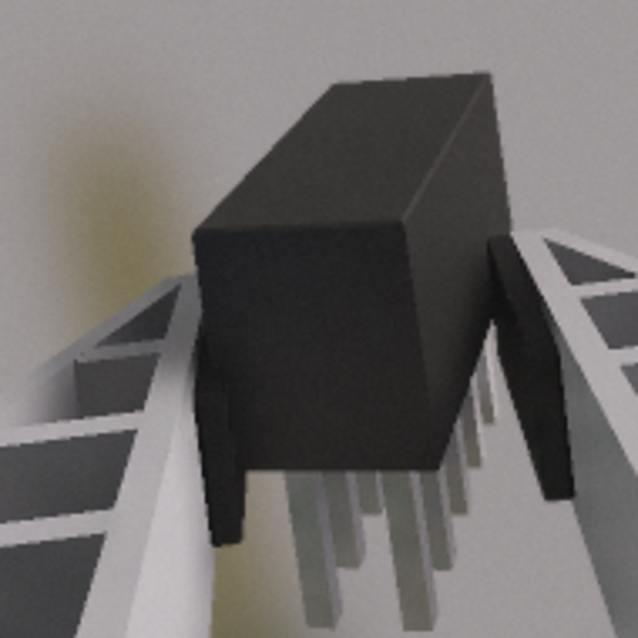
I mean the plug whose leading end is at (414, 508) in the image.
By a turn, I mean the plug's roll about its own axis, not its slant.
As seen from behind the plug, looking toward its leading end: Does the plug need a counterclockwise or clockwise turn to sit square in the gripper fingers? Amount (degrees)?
Counterclockwise, 16.9°
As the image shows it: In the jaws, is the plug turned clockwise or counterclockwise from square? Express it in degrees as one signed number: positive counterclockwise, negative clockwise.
-16.9
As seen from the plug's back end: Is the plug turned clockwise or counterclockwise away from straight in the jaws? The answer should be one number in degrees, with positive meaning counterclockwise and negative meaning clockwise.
-16.9
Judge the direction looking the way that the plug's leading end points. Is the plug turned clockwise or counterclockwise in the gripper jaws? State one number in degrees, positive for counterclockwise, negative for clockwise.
-16.9
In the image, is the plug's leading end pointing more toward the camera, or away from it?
Away
